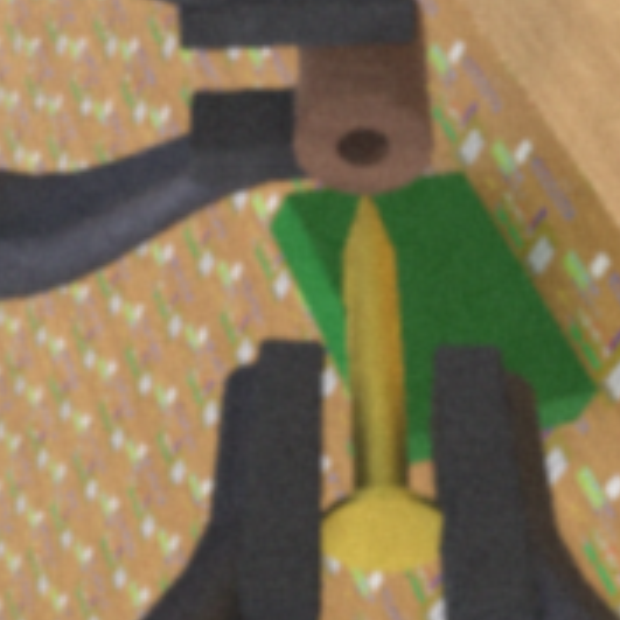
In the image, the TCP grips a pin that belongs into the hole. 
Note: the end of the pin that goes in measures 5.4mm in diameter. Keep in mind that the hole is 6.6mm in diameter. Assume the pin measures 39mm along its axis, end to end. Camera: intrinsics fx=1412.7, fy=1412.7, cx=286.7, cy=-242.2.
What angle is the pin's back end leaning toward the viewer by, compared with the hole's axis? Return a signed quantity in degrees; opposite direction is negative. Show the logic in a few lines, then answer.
Tip at x=365, y=196
30 mm back along its center line: x=379, y=446
If it were straight, that would be at x=371, y=443
The difference has a component of 2.5 px away from the viewer
At about 6.43 px/mm, that's 2.5 / 6.43 = 0.4 mm
Its back end leans asin(0.4 / 30) = 1° that way, so its tip points toward the viewer
So: -1
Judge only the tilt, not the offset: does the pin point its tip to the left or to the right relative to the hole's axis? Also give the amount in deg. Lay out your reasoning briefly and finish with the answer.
Tip at x=365, y=196
30 mm back along its center line: x=379, y=446
If it were straight, that would be at x=371, y=443
The difference has a component of 8.3 px to the right
At about 10.57 px/mm, that's 8.3 / 10.57 = 0.8 mm
Its back end leans asin(0.8 / 30) = 2° that way, so its tip points to the left
So: Left, 2°
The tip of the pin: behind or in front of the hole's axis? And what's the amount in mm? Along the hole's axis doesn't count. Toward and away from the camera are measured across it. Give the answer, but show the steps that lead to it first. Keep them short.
Tip at x=365, y=196, hole at x=364, y=147
Gap along the axis ≈ 11.3 mm
Pushed straight in, it lands at x=364, y=123
Its miss has a component of 24.9 px toward the viewer
Scale that way ≈ 5.99 px/mm
Offset = 24.9 / 5.99 = 4.2 mm
So: In front, 4.2 mm
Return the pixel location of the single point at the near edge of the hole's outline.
x=363, y=128
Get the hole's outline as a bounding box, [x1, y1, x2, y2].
[336, 128, 391, 167]
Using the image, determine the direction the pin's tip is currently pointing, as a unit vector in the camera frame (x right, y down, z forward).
[0.00, -0.52, 0.85]
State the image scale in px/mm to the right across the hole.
8.3
